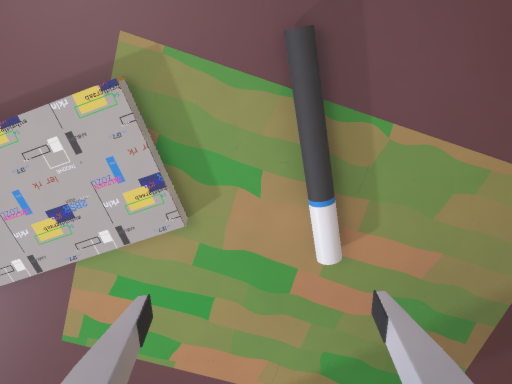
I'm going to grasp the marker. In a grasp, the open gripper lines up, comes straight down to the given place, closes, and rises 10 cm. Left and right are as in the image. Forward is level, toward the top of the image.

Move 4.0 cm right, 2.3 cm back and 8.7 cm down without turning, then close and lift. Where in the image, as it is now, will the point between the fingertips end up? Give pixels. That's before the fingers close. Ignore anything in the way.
[326, 244]

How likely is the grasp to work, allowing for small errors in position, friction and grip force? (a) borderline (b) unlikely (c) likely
b

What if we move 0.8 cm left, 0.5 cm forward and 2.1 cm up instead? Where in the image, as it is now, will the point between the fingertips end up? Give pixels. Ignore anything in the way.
[235, 332]

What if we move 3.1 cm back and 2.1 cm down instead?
[260, 332]

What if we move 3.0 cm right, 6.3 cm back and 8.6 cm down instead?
[306, 301]
